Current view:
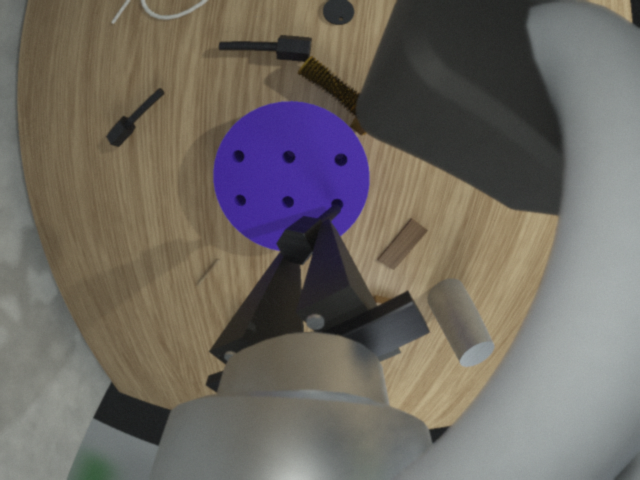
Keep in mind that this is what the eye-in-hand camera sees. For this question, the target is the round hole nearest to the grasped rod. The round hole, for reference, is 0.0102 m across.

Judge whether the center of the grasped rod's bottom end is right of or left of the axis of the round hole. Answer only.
left
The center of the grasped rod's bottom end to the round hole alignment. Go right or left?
right
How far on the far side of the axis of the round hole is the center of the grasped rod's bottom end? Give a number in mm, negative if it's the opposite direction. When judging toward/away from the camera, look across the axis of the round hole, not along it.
1.2
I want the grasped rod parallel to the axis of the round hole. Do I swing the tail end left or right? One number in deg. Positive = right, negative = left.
20
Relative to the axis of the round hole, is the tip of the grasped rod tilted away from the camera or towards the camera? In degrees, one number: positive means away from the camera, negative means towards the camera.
8
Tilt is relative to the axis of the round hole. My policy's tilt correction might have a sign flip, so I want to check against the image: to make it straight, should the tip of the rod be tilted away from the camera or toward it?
The tip should be tilted toward the camera.
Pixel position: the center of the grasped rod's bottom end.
[335, 209]
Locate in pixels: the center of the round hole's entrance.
[337, 204]
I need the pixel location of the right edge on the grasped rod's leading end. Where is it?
[340, 209]
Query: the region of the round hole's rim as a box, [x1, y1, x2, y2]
[330, 198, 343, 210]
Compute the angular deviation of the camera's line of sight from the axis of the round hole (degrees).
21°
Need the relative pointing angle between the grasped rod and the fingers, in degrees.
21°
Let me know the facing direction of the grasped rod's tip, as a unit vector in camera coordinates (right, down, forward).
[0.35, -0.37, 0.86]
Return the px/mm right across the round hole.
1.2
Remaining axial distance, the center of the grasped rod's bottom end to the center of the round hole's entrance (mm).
6.9 mm
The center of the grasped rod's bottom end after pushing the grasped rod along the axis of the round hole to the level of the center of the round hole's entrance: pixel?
[335, 206]
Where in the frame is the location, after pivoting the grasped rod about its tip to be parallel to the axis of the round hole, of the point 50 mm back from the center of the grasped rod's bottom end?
[340, 239]
